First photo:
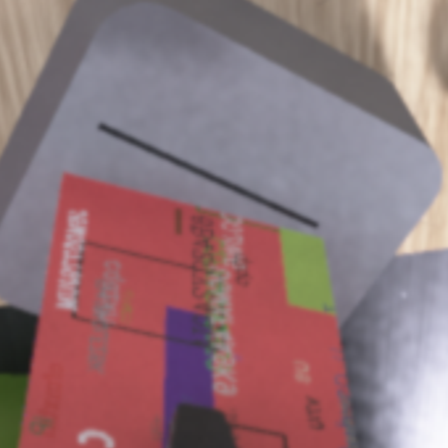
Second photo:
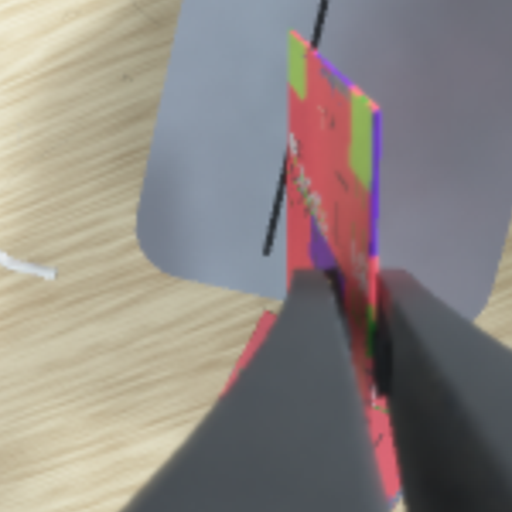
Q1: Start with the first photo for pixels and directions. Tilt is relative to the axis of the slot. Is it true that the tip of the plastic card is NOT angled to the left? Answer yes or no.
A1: yes

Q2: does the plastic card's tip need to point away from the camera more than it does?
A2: yes

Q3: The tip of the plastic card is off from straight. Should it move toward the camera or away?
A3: away

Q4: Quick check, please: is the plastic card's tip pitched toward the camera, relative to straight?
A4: Yes

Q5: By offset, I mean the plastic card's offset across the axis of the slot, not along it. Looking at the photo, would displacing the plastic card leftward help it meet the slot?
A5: No

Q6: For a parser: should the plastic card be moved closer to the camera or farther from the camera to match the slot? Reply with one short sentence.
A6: It should be moved farther from the camera.

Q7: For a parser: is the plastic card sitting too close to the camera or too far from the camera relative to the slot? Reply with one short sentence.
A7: It is too close to the camera.

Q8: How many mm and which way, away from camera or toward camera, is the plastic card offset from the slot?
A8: 4.5 mm toward the camera.

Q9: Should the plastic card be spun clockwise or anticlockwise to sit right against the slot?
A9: clockwise
